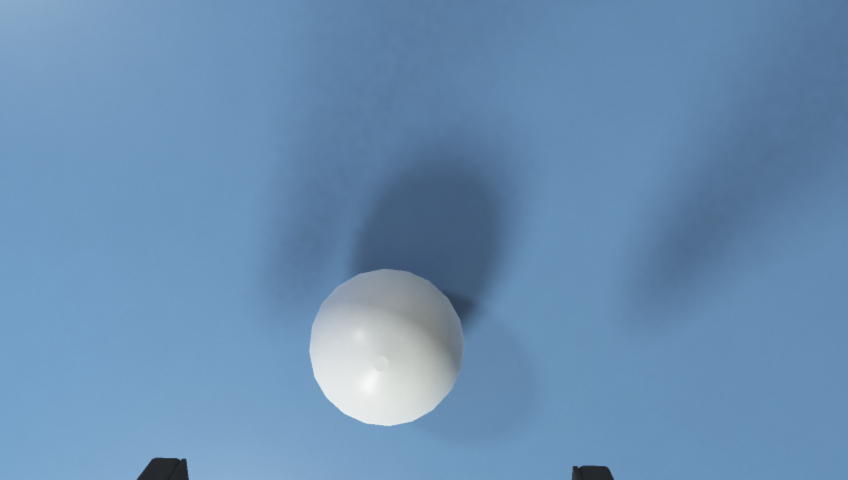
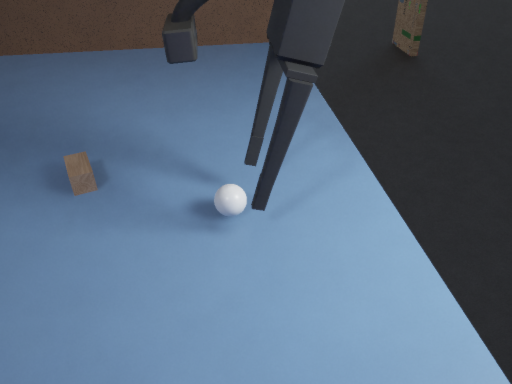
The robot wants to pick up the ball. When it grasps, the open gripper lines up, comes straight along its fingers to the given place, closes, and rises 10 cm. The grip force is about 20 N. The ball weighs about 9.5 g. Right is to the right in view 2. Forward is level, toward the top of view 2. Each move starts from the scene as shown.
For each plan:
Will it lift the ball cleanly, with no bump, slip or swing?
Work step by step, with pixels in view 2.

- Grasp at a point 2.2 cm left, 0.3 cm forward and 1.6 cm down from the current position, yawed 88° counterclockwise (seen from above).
Open fingertips: (195, 198) and (266, 194)
Their height above the table: 1.6 cm
Way in: clear.
The fingers overlap it by 1.4 cm from their tips.
Width at the pads: 3.0 cm
Once gripped, the pads press on it about 10° from head-on.
Weight: about 9.5 g
Center of mass: (230, 200)
The pads can hold that.
Answer: Yes

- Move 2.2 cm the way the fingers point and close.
Open fingertips: (245, 183) and (251, 225)
Their height above the table: 1.1 cm
Way in: clear.
The fingers overlap it by 1.0 cm from their tips.
They only catch its edge, so the first finger pushes it aside.
Answer: No
